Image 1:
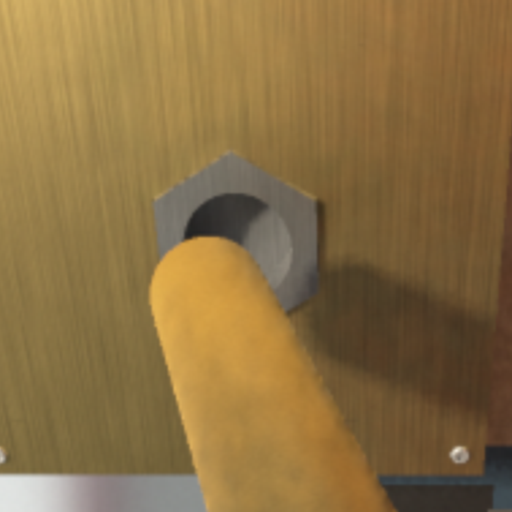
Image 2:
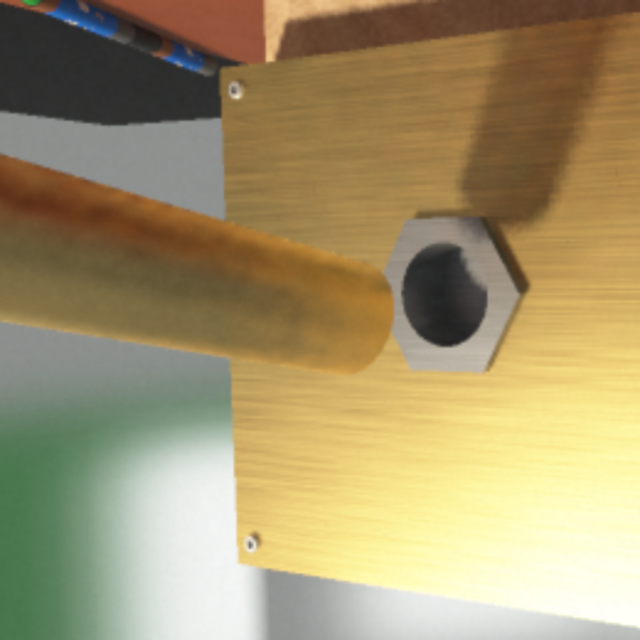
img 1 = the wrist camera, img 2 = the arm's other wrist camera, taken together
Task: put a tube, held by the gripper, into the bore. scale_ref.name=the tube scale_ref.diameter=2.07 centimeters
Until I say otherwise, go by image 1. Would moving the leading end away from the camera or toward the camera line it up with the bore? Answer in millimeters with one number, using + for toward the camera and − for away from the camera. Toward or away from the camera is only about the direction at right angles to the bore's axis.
-0.4

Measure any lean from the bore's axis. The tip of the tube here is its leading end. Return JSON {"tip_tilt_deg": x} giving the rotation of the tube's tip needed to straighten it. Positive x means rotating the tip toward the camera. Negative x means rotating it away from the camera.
{"tip_tilt_deg": 8.0}

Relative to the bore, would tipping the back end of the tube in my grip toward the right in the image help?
No

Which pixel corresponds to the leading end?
(209, 296)

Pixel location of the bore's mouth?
(237, 248)

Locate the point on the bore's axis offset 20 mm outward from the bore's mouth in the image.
(228, 289)

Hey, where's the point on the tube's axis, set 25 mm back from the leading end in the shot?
(230, 347)

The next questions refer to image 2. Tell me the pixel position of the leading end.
(350, 318)

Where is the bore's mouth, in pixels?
(443, 294)

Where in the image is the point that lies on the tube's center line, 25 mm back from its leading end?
(235, 292)

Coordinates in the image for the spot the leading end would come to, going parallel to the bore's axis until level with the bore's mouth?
(439, 308)

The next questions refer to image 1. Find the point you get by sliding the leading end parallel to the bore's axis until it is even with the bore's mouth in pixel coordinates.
(223, 242)
